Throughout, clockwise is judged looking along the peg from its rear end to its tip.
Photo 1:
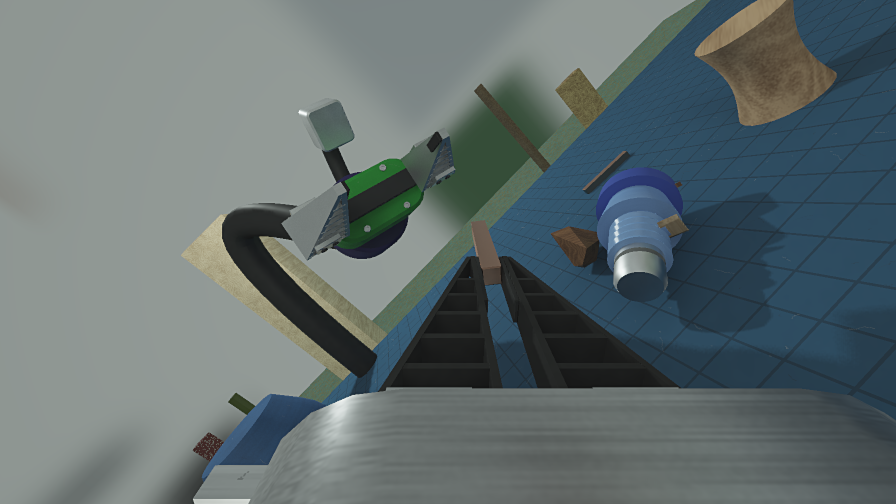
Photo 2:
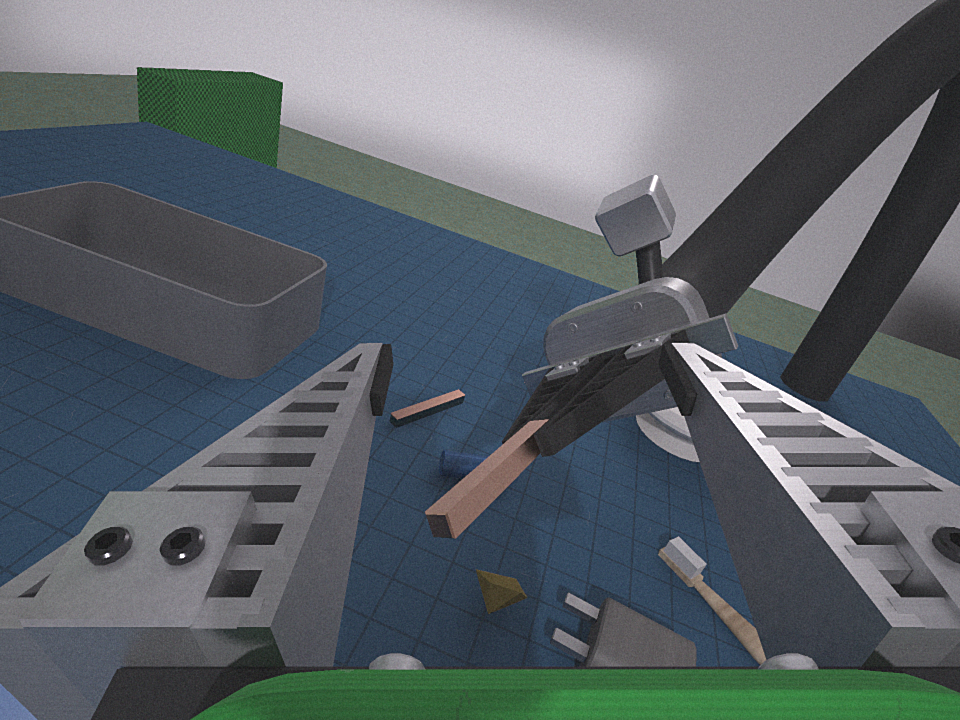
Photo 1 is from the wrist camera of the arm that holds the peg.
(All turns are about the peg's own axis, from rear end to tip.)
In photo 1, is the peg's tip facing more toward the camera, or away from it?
away

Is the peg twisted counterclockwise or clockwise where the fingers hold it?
counterclockwise
